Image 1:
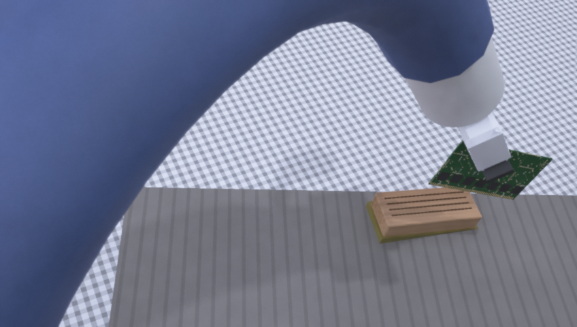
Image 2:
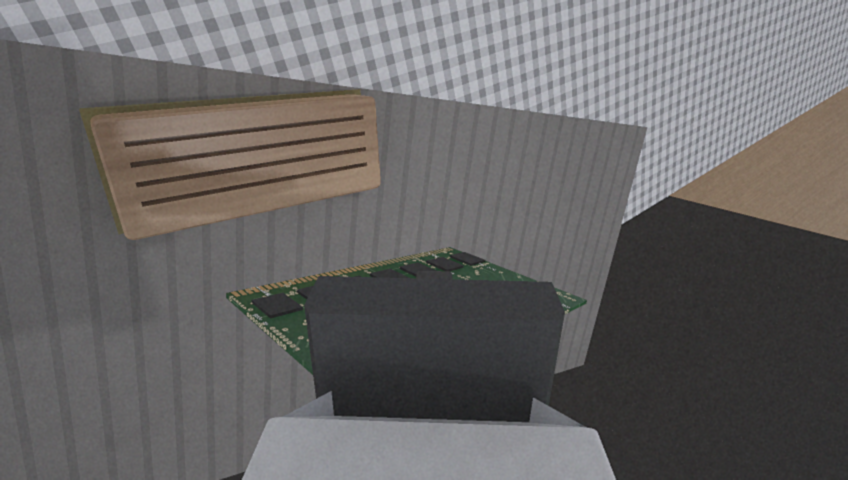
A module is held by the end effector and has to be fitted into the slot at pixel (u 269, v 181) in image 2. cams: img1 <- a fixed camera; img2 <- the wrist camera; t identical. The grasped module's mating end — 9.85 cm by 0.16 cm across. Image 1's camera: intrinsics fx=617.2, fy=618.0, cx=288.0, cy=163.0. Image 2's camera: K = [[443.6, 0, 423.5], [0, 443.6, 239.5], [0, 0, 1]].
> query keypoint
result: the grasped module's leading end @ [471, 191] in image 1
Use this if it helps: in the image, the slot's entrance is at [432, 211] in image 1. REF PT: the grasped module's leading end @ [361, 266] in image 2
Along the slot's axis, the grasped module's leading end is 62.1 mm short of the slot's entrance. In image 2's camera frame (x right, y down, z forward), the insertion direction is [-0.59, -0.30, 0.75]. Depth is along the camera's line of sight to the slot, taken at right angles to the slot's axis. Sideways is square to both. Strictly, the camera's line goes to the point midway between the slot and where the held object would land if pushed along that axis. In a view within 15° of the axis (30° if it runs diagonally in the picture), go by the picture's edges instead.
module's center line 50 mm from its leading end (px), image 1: [499, 160]
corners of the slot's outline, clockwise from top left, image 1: [393, 214], [470, 207], [470, 209], [393, 216]
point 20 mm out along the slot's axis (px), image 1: [439, 200]
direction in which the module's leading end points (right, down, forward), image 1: [-0.32, 0.63, 0.70]
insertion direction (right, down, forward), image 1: [-0.18, 0.64, 0.74]
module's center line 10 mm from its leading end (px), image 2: [378, 275]
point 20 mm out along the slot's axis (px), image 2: [285, 191]
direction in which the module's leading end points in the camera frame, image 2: [-0.70, -0.28, 0.66]
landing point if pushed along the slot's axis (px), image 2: [298, 221]
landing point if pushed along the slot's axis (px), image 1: [448, 227]
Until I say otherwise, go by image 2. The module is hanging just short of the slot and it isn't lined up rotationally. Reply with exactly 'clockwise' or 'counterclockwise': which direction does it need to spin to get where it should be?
counterclockwise
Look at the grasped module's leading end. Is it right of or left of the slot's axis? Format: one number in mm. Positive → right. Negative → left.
10.9
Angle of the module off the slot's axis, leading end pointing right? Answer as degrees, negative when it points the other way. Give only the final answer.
-8
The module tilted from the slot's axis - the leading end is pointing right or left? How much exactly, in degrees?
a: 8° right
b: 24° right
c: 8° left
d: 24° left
c
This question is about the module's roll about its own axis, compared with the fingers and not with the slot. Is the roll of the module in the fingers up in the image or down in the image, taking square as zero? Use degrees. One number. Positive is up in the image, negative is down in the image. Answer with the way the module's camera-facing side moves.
10
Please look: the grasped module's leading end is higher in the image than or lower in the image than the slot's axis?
lower
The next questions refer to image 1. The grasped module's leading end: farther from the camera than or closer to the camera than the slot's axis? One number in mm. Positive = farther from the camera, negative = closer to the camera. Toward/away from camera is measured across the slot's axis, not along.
-7.2
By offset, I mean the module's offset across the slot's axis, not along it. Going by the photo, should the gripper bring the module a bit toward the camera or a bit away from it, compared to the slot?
A bit away from the camera, 7.2 mm.
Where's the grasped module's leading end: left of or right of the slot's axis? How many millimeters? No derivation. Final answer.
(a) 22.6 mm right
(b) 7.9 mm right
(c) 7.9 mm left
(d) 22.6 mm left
a
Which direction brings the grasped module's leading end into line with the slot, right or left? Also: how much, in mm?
left, 22.6 mm
